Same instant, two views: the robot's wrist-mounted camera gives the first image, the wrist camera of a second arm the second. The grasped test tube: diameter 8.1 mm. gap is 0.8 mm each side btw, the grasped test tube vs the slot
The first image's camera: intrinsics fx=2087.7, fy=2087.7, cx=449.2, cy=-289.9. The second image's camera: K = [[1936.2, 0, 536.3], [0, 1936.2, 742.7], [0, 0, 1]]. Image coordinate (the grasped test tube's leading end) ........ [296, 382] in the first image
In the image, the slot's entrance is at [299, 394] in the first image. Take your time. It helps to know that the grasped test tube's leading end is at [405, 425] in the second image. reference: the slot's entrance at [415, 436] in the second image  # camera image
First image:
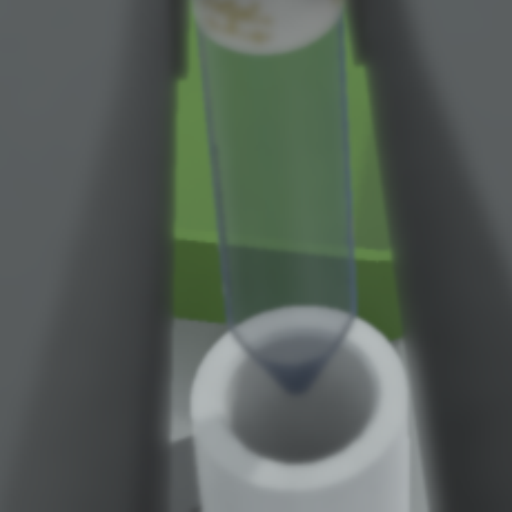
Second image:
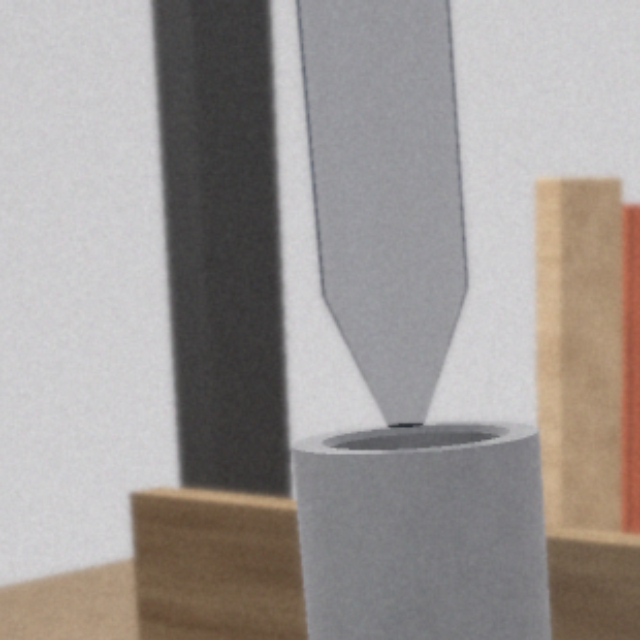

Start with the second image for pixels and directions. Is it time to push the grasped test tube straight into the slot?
Yes. It's lined up and straight, so guide it straight in.
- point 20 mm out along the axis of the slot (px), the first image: [286, 185]
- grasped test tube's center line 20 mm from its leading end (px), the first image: [281, 171]
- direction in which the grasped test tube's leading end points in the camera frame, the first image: [0.00, 0.81, 0.59]
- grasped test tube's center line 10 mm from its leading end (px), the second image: [391, 241]
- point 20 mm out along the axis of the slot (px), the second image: [388, 59]
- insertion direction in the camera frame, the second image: [0.06, 0.96, 0.28]
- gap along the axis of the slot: 1 mm
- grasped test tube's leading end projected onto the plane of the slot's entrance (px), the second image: [406, 436]
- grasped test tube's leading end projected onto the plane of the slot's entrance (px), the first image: [297, 388]

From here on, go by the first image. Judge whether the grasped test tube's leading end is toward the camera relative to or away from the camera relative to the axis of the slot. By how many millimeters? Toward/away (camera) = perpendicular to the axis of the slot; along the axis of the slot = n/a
1 mm away
